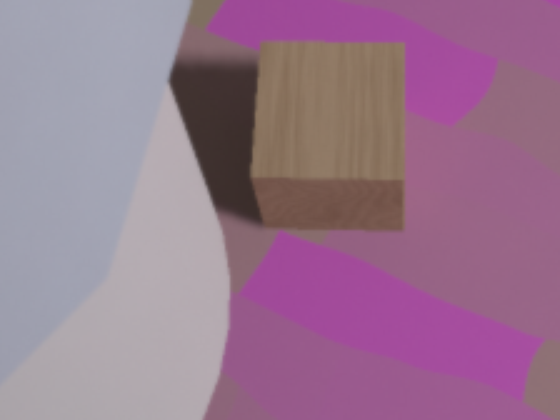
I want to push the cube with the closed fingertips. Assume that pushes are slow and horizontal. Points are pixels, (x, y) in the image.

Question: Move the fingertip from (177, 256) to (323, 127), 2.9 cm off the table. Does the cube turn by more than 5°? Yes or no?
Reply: No
